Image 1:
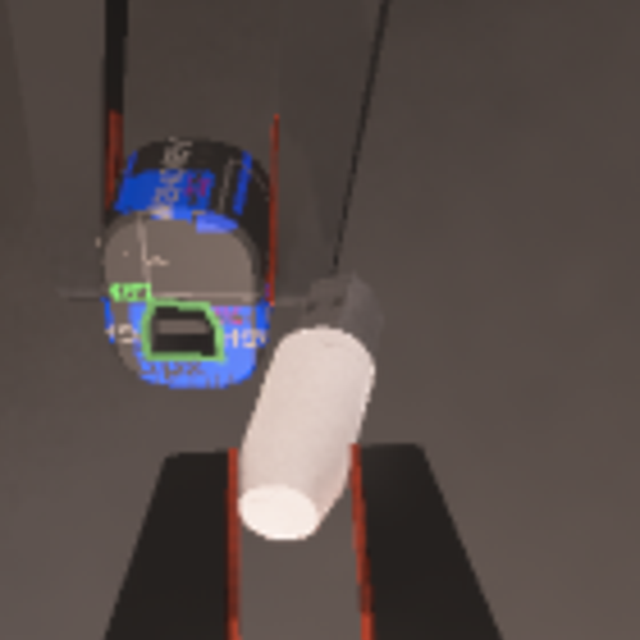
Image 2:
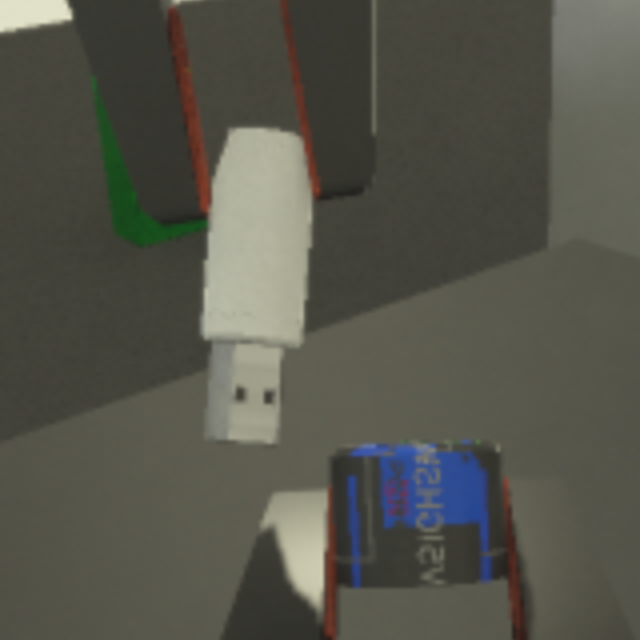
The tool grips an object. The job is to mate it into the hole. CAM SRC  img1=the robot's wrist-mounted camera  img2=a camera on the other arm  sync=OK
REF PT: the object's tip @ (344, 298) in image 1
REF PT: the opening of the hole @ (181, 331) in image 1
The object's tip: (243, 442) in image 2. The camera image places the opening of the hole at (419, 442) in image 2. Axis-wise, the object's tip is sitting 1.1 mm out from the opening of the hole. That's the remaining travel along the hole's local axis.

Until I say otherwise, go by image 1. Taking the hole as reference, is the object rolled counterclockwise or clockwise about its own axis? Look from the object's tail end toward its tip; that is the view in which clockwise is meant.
counterclockwise
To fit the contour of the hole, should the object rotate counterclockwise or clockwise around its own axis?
clockwise
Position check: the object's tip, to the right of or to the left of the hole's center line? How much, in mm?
19.6 mm right
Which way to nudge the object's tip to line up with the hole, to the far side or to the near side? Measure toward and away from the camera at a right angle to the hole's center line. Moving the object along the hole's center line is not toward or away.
far side
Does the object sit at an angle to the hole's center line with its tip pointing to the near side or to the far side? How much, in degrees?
2° to the near side
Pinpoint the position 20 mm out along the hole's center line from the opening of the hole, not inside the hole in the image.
(157, 439)
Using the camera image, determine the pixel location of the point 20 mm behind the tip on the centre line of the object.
(311, 407)
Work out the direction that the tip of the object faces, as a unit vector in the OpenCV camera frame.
[0.20, -0.66, 0.72]
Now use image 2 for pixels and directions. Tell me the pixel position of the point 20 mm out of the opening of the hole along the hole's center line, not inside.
(411, 283)
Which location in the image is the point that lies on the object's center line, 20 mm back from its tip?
(256, 276)
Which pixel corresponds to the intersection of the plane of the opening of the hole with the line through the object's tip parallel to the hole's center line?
(244, 452)
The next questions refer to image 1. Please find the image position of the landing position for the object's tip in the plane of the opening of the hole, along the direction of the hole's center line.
(345, 293)
